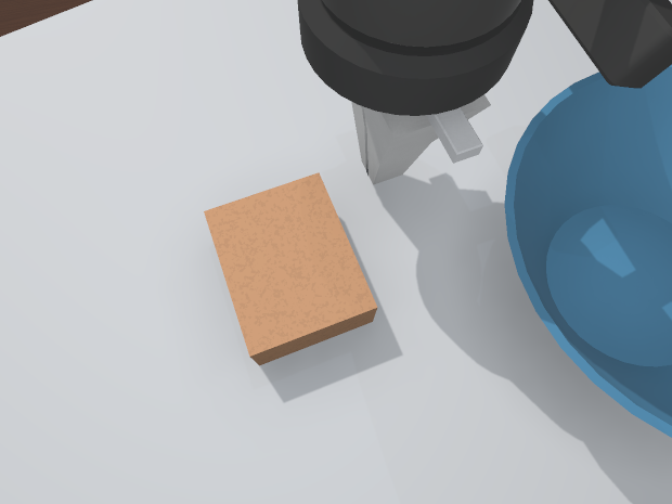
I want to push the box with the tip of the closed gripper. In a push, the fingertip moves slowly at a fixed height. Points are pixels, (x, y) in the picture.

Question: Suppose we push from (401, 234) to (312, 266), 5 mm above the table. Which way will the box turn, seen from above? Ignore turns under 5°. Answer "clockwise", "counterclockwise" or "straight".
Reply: straight

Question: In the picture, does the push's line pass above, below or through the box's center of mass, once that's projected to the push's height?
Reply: Through it

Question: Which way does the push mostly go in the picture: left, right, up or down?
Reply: left
